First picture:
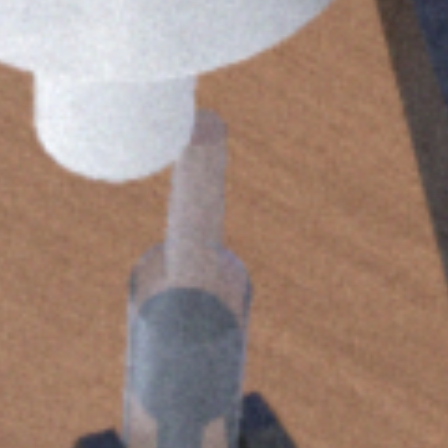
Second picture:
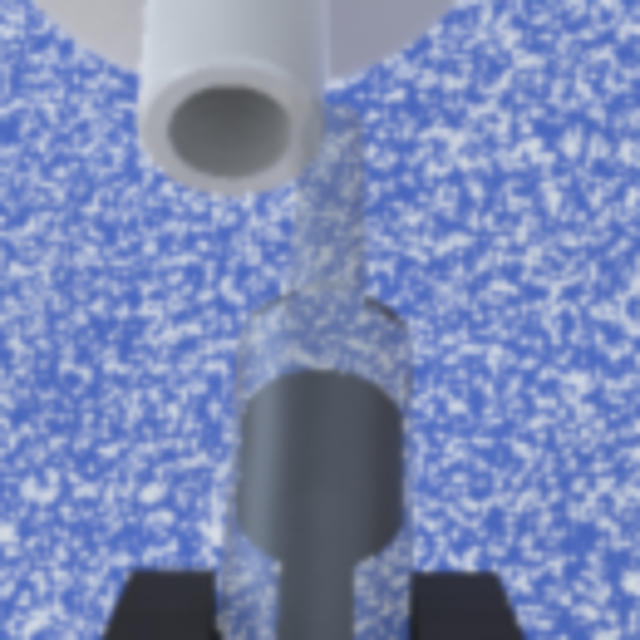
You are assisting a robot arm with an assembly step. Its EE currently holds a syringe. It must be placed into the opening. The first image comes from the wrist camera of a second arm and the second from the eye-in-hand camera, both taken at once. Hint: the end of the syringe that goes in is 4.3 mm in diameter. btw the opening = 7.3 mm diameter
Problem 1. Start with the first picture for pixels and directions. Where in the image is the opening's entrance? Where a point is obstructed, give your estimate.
(114, 121)
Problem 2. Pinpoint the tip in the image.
(202, 127)
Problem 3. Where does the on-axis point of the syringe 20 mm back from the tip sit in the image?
(189, 307)
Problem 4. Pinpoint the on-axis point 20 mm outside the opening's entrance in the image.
(113, 301)
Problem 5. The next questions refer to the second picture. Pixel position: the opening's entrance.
(230, 132)
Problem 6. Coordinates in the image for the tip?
(333, 124)
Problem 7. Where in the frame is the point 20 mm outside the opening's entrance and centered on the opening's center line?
(218, 387)
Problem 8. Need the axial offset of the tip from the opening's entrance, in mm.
0.9
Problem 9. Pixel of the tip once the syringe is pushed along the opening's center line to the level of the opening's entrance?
(333, 114)
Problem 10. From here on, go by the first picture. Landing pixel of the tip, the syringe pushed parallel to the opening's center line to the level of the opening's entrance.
(202, 119)
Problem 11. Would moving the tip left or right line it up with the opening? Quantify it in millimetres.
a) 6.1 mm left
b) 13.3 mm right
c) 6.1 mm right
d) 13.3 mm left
a
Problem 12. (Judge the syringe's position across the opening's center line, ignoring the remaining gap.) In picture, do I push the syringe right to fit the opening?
No
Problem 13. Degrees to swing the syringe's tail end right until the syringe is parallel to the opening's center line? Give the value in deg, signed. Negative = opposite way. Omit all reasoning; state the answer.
1
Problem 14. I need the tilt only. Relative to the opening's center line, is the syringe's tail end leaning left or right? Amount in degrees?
1 degree left
